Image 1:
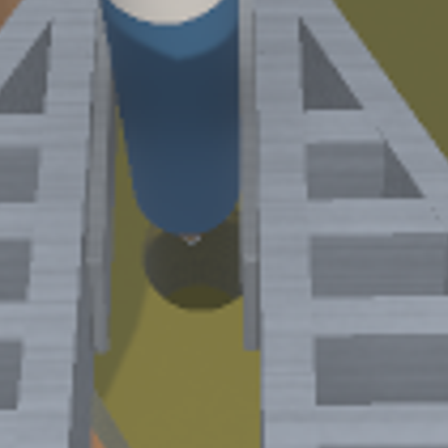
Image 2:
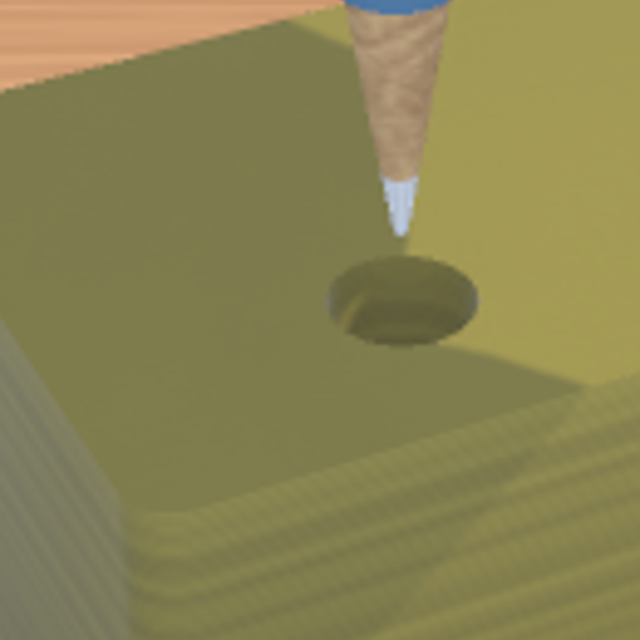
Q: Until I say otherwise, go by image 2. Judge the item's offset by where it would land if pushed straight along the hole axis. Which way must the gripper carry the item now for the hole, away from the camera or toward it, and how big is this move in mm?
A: Away from the camera, 0.7 mm.
